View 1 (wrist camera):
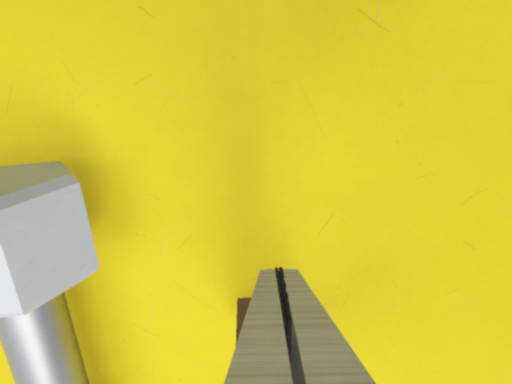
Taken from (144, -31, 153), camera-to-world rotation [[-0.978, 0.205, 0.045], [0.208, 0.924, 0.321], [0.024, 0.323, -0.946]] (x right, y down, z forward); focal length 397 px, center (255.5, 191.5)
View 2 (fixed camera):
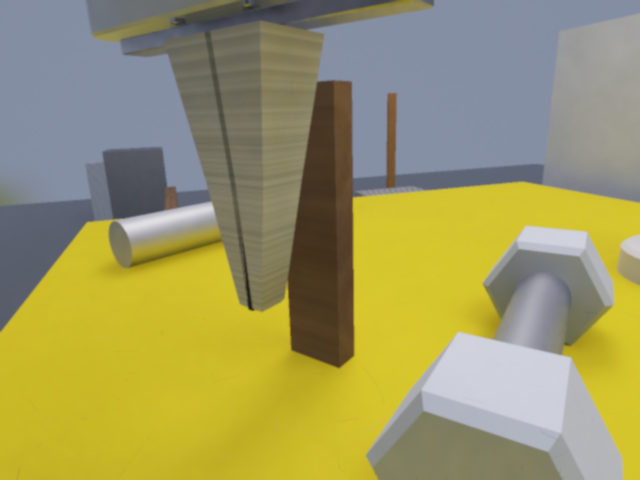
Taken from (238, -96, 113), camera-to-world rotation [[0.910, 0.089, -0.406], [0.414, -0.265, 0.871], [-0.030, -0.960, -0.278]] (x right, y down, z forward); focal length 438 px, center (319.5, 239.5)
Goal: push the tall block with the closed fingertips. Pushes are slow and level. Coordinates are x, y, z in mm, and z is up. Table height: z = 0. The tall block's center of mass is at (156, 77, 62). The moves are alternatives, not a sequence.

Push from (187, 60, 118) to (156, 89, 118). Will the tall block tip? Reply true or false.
true

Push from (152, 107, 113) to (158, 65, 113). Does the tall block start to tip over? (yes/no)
yes
